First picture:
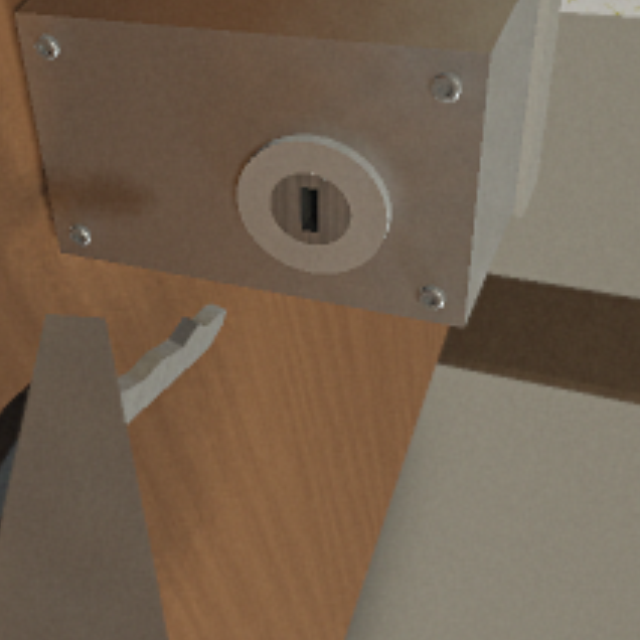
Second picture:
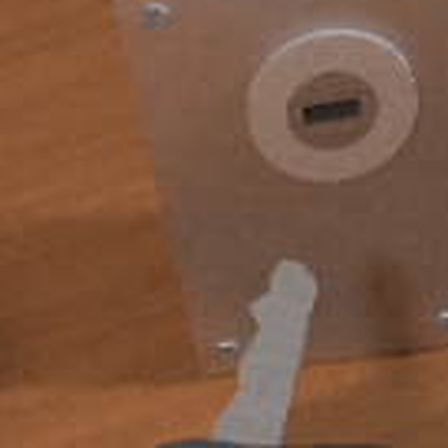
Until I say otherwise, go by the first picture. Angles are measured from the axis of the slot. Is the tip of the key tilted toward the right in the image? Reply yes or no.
yes
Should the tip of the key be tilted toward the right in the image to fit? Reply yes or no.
no
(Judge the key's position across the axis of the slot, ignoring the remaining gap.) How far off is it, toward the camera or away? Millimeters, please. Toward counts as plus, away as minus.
+7.4 mm
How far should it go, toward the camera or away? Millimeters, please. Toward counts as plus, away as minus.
-7.4 mm
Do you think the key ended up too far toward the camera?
Yes
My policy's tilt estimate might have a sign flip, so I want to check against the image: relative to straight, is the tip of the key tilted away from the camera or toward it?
The tip is tilted away from the camera.
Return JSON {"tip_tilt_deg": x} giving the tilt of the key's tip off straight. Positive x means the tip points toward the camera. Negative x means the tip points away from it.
{"tip_tilt_deg": -10}
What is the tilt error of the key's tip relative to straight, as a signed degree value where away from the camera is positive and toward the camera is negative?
+10°
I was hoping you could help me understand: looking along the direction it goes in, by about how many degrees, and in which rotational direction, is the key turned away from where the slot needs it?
14° clockwise
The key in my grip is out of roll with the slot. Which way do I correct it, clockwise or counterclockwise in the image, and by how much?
Counterclockwise, by 14°.
